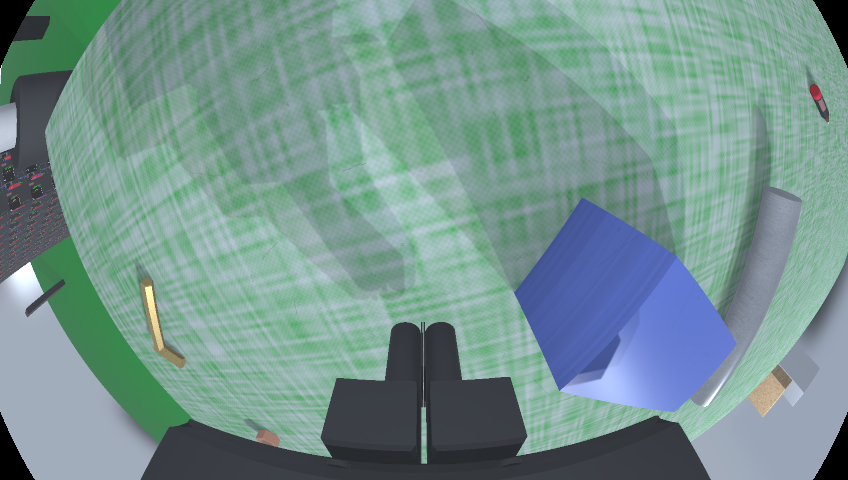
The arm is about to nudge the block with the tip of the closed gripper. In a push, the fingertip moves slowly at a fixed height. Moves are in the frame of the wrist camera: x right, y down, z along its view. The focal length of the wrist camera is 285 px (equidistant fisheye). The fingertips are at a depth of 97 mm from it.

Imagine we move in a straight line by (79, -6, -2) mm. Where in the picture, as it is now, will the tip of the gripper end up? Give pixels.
(616, 318)

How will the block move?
It slides, and turns clockwise by about 15° (seen from above).
